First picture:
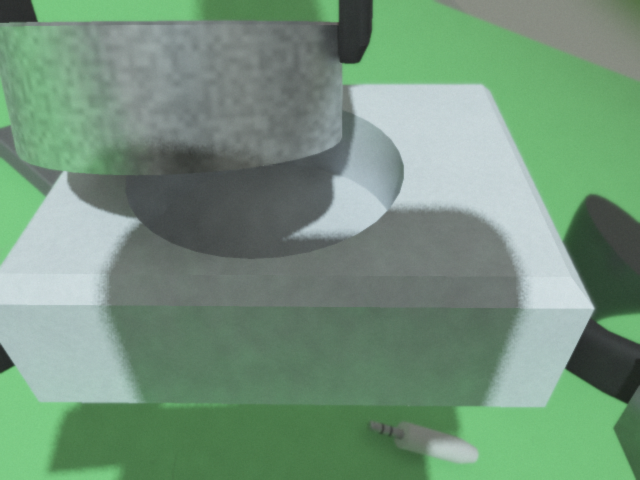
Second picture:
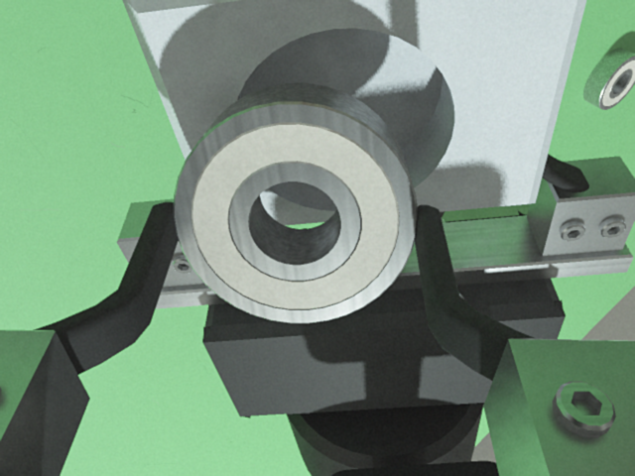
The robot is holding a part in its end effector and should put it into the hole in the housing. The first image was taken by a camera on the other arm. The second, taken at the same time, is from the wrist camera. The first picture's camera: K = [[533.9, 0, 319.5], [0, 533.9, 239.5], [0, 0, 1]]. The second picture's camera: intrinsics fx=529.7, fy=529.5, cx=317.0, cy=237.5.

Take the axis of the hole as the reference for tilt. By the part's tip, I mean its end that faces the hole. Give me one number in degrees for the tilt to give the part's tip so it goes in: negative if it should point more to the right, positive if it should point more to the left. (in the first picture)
-4.1°
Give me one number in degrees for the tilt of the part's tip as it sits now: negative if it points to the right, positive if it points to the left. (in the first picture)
+4.1°
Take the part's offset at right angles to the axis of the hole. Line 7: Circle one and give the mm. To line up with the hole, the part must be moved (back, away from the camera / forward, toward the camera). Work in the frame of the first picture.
Back, away from the camera, 3.5 mm
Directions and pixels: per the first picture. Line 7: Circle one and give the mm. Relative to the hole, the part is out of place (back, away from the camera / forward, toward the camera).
Forward, toward the camera, 3.5 mm
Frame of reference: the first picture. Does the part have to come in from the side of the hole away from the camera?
No
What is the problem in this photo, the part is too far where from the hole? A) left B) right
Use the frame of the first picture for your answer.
A
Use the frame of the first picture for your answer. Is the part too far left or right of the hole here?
left
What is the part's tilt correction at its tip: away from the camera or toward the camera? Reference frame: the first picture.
The tip needs 19.9° away from the camera.
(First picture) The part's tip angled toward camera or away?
toward
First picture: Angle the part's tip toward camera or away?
away
